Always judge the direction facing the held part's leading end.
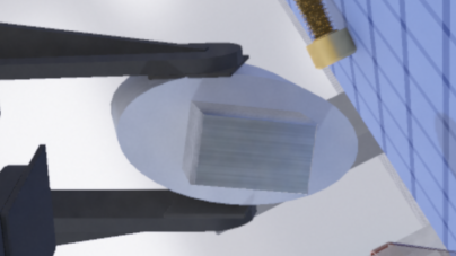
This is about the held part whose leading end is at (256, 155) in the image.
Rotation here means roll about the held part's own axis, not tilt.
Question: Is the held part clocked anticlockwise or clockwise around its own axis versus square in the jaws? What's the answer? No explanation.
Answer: clockwise
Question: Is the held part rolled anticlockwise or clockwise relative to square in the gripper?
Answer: clockwise
